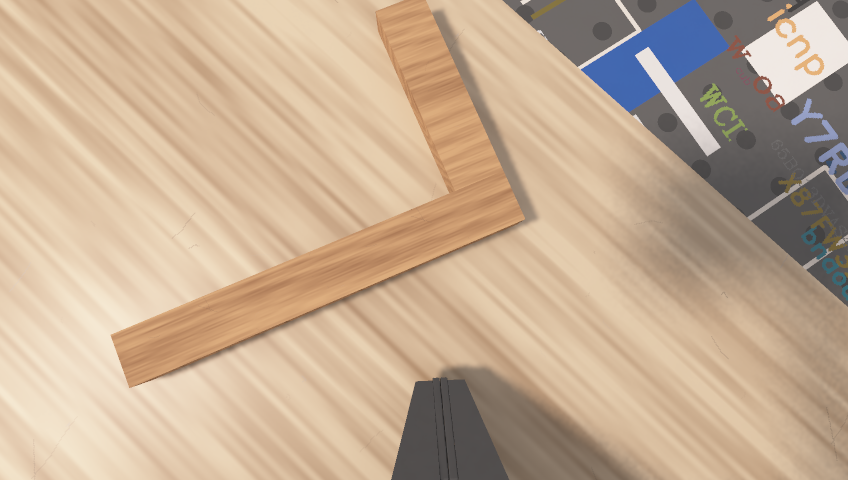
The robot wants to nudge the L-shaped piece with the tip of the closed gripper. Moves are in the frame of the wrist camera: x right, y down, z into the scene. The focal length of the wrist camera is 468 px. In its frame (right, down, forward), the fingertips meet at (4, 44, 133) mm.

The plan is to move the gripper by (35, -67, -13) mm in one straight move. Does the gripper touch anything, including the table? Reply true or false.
false

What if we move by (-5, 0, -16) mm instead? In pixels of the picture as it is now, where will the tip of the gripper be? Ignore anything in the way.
(422, 415)

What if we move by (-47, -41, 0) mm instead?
(272, 249)
